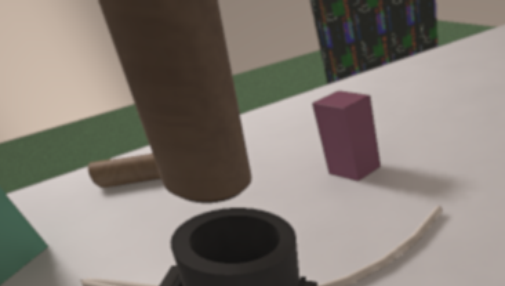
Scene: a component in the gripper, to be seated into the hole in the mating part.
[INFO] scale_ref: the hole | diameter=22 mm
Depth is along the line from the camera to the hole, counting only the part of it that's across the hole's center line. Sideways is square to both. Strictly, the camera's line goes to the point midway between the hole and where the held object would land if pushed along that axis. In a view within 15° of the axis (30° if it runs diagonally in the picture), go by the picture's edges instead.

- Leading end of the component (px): [210, 186]
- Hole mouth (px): [235, 237]
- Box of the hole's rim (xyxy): [188, 215, 279, 263]
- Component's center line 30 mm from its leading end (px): [174, 50]
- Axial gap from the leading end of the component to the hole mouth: 9.2 mm
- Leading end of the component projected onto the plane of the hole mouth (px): [218, 218]

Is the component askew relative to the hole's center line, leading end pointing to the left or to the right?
Right

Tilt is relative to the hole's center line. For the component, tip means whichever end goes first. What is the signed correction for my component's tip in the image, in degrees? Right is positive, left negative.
-2.0°

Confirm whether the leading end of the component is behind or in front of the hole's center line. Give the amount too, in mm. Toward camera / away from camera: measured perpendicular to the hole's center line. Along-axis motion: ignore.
Behind, 10.2 mm

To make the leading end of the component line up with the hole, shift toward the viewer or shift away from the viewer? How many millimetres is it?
Toward, 10.2 mm
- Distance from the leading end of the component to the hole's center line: 10.7 mm
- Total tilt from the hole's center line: 2.0°
